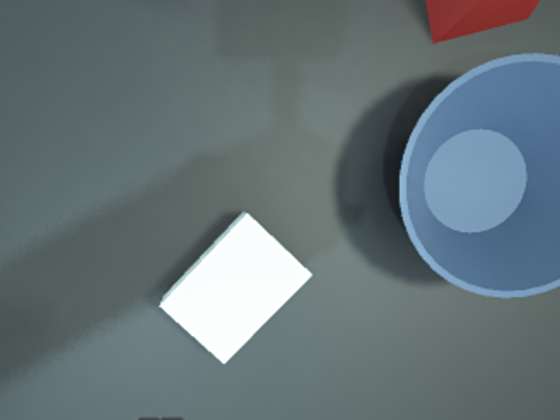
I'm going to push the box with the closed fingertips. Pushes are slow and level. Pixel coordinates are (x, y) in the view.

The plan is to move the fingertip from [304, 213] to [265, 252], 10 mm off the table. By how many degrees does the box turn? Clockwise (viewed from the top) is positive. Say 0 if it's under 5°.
0
